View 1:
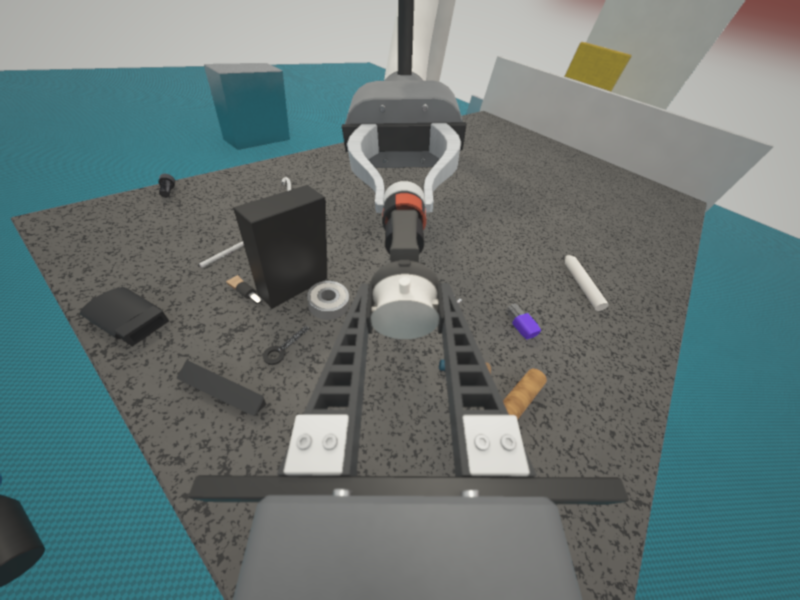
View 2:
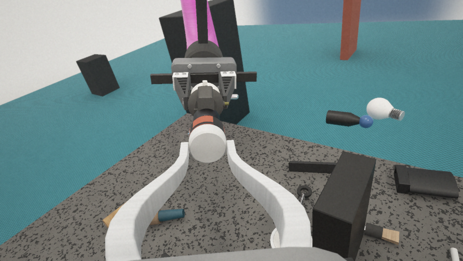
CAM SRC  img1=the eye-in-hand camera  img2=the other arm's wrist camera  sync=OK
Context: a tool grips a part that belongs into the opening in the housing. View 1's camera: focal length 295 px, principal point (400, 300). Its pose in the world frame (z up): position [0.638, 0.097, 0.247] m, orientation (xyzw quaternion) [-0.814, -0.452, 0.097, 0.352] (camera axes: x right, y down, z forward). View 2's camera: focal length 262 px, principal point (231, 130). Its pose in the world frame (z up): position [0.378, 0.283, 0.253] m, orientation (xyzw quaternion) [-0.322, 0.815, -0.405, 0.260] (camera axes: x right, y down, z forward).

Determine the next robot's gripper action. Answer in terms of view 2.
It's lined up and straight, so slide it straight in.
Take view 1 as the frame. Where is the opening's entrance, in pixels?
(404, 222)
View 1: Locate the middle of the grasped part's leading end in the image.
(404, 228)
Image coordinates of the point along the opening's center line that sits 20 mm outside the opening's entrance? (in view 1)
(404, 244)
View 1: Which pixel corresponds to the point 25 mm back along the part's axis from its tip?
(404, 258)
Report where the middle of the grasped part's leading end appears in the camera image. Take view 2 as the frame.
(206, 127)
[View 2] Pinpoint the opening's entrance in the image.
(207, 131)
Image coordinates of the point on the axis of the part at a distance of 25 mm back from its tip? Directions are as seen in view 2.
(206, 113)
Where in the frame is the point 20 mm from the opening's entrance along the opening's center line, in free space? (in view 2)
(206, 119)
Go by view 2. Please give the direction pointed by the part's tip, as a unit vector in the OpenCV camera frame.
[0.10, 0.47, -0.87]
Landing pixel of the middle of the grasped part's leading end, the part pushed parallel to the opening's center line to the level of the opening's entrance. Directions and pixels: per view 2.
(207, 131)
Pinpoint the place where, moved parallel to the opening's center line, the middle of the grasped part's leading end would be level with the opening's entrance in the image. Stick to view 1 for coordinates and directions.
(404, 222)
